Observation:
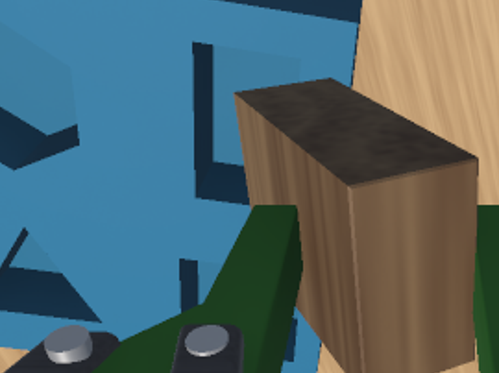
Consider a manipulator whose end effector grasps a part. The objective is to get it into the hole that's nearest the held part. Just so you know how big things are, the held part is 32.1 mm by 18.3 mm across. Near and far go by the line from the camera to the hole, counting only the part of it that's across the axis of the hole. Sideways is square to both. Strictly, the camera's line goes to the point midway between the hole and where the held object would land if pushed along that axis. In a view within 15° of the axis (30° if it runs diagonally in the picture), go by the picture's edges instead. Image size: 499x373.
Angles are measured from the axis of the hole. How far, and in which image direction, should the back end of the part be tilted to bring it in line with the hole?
22.0° to the left
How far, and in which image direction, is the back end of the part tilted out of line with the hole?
22.0° to the right
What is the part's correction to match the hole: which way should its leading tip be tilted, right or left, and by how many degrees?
Right, 22.0 degrees
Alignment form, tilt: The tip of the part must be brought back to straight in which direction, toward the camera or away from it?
The tip must be brought back 18.7° toward the camera.
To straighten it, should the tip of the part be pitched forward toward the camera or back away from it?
The tip should be pitched forward toward the camera.
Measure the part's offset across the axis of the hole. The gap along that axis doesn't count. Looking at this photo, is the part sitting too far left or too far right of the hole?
It's sitting too far right.
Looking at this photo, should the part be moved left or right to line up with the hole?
It should be moved left.
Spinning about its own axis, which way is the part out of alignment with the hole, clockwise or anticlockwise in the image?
It's out anticlockwise.
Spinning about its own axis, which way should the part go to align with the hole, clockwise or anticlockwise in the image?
It should go clockwise.
